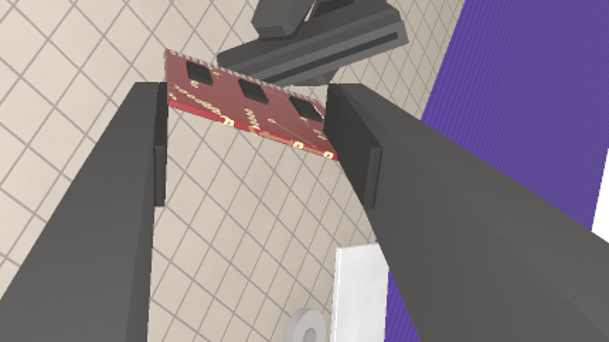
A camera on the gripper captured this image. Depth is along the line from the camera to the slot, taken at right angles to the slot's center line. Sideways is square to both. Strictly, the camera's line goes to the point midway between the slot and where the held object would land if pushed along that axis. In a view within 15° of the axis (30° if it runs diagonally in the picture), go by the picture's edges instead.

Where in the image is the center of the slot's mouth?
[316, 63]
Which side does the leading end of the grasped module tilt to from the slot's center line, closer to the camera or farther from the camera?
Farther
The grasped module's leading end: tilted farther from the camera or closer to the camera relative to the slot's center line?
Farther
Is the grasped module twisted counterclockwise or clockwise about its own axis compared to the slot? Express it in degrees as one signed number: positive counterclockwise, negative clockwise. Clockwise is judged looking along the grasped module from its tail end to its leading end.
-41
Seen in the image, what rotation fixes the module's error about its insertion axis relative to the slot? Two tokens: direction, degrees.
anticlockwise 41
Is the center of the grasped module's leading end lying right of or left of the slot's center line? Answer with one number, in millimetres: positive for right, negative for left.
-19.6
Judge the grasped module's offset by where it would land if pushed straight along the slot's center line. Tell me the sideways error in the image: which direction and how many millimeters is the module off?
Left, 19.6 mm
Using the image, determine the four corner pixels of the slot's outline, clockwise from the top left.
[237, 88], [396, 31], [398, 38], [240, 94]
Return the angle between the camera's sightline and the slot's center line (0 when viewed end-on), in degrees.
23°
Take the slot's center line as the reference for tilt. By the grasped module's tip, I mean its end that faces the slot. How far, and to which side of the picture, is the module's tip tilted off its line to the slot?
4° to the left
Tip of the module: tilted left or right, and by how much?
Left by 4°
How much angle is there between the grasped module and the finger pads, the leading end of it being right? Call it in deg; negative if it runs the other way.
-2
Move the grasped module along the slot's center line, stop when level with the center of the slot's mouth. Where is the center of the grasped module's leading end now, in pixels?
[241, 75]
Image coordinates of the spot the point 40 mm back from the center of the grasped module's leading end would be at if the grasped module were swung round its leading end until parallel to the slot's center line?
[260, 142]
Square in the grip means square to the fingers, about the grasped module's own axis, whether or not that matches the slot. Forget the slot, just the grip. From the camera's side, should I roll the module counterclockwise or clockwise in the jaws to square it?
counterclockwise
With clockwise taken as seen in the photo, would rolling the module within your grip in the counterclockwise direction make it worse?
No
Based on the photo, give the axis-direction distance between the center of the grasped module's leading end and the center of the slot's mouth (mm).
1.3 mm
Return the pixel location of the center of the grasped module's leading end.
[241, 76]
